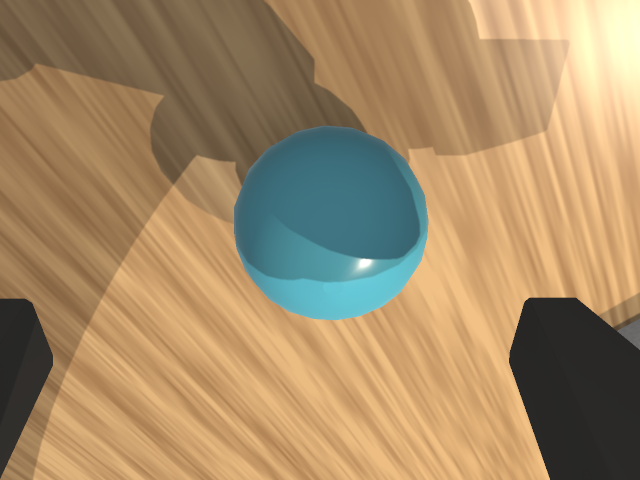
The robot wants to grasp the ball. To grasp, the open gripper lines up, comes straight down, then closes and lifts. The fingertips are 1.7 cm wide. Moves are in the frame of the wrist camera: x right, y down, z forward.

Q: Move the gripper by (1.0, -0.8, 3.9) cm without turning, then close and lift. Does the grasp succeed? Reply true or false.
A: true

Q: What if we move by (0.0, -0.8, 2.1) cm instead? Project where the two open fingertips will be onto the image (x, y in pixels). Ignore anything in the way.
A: (89, 278) and (483, 277)

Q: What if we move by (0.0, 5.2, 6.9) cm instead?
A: (154, 468) and (438, 467)

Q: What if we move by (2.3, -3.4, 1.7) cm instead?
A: (193, 155) and (600, 155)
